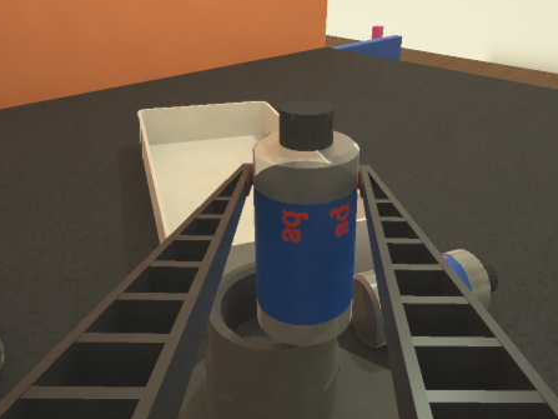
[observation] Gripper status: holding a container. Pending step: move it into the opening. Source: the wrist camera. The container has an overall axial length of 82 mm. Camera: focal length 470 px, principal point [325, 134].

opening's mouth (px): [274, 299]
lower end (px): [304, 314]
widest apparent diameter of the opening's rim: 107 px
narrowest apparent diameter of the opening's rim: 73 px
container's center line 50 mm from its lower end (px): [305, 195]
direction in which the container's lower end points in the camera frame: [-0.02, 0.95, 0.32]
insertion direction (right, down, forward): [-0.05, 0.93, 0.35]
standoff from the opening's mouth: 1.8 mm
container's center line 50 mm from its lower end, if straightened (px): [310, 198]
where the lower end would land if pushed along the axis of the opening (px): [304, 318]

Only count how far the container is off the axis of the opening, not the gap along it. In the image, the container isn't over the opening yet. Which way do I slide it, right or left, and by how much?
Left, 12.0 mm

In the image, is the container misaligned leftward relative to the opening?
No

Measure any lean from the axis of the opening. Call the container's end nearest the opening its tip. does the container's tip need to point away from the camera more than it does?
yes

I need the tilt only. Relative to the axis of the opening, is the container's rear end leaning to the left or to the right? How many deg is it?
left, 2°

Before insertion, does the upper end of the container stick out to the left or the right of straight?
left

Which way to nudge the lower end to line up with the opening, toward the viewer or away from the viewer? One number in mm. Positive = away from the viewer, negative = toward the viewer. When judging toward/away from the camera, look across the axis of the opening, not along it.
10.7

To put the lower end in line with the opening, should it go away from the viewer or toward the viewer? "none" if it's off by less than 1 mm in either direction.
away
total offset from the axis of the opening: 16.1 mm
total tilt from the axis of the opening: 3°
